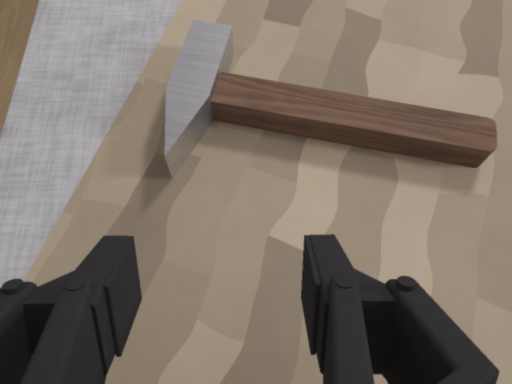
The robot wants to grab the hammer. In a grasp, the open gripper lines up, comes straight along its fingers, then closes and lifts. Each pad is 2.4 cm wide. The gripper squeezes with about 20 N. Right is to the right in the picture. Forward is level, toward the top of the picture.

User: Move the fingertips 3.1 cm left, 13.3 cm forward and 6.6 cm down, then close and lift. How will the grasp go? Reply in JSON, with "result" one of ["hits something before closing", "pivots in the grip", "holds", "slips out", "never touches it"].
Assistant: {"result": "slips out"}

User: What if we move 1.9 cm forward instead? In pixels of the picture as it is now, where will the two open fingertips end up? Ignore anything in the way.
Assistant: (145, 213) and (299, 212)

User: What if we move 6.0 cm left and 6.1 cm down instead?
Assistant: (35, 306) and (153, 305)

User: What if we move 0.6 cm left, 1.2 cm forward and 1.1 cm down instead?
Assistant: (132, 243) and (280, 242)

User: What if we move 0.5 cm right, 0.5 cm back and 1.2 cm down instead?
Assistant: (158, 291) and (312, 290)
